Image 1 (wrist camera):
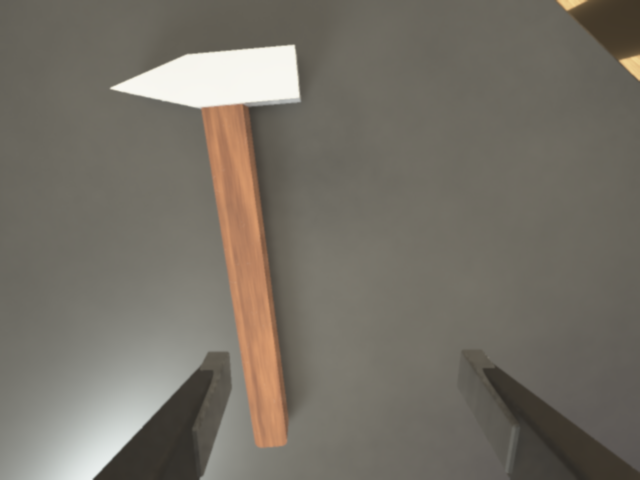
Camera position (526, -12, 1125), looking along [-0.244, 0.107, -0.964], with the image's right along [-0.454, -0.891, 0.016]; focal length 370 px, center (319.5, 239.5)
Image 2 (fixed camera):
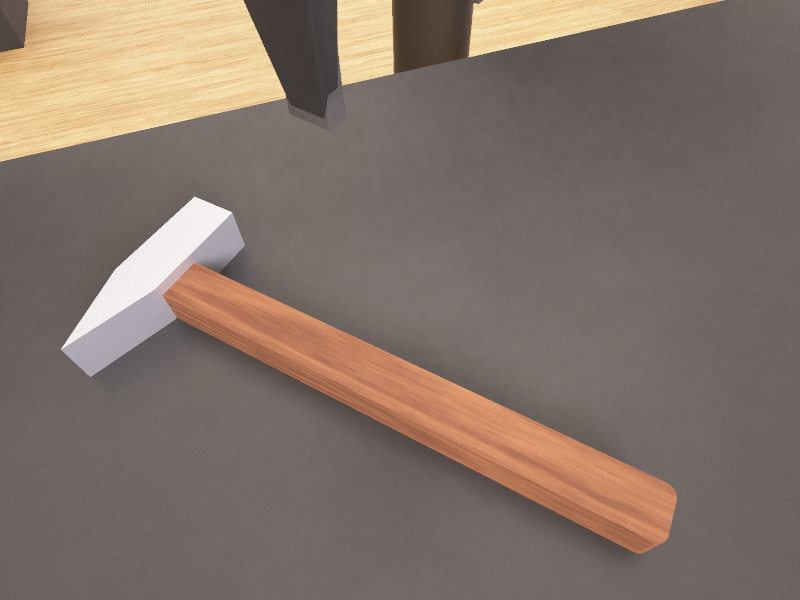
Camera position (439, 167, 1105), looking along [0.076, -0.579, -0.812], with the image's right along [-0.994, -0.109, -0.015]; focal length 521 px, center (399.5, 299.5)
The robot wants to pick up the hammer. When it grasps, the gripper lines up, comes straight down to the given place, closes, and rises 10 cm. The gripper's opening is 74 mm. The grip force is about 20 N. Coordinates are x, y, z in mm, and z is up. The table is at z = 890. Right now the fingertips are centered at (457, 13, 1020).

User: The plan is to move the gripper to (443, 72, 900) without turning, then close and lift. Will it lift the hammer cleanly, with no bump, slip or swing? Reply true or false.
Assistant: false
